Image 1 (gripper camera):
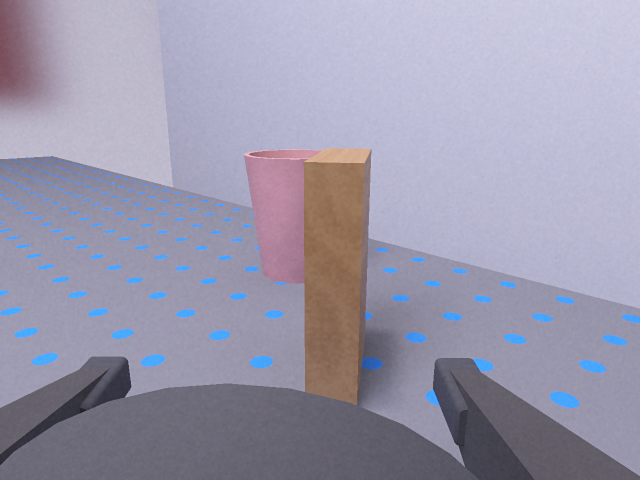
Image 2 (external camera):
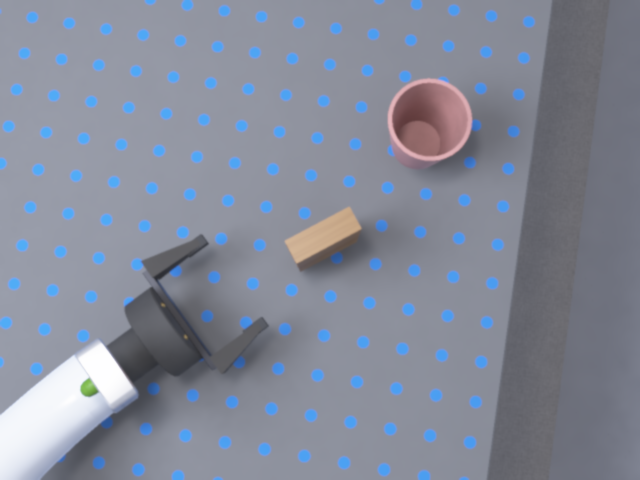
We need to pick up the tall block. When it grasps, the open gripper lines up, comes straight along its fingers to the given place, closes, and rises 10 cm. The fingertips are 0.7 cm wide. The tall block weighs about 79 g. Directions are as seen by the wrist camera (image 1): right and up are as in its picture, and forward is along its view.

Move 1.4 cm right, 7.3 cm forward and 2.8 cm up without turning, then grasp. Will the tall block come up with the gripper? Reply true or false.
true
